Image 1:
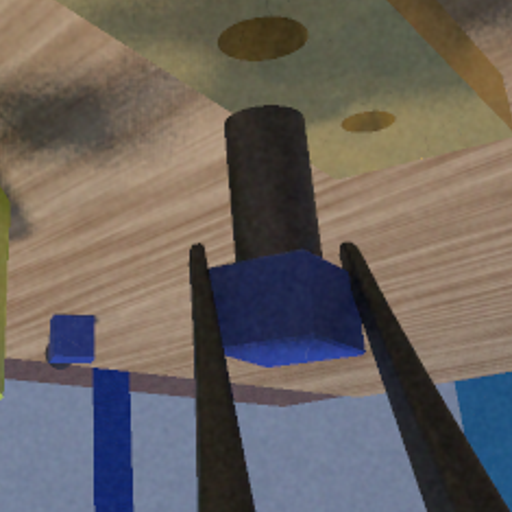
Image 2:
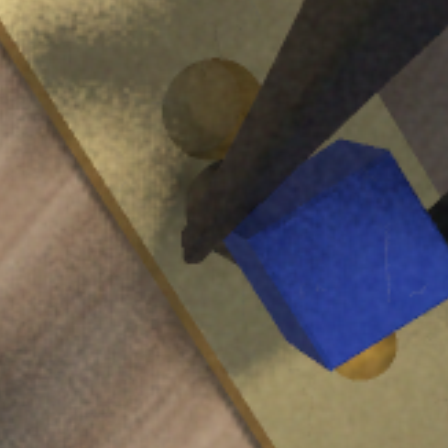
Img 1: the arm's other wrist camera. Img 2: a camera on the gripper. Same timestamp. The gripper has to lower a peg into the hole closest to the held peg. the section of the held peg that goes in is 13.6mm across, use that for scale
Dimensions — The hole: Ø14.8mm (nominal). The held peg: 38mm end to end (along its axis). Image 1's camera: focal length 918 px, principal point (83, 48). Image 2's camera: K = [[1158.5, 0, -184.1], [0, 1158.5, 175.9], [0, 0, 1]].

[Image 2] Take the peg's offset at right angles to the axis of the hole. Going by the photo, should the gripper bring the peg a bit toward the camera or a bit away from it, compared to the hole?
A bit toward the camera, 4.4 mm.
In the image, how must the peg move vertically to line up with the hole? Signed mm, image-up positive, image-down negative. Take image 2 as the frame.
+11.8 mm
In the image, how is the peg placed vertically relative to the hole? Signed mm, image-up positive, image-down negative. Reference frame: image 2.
-11.8 mm
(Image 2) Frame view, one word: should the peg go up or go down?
up
